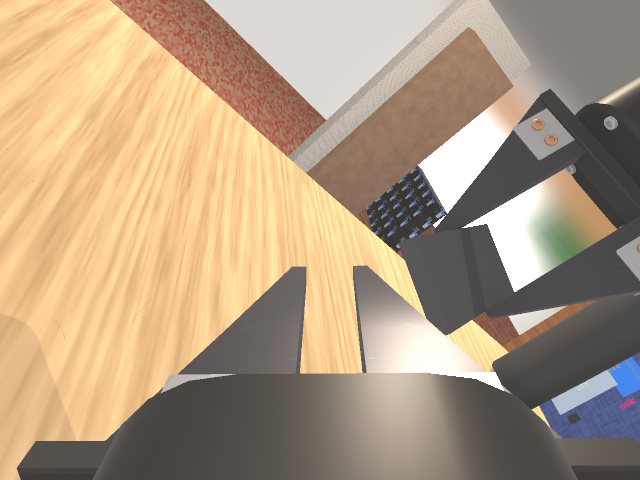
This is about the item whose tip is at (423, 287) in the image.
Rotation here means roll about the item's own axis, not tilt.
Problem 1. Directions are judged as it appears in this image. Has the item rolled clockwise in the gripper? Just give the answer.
yes

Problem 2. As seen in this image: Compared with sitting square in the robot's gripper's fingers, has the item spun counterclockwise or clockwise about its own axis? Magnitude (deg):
clockwise, 16°

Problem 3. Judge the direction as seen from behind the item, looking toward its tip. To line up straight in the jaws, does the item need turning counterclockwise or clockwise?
clockwise
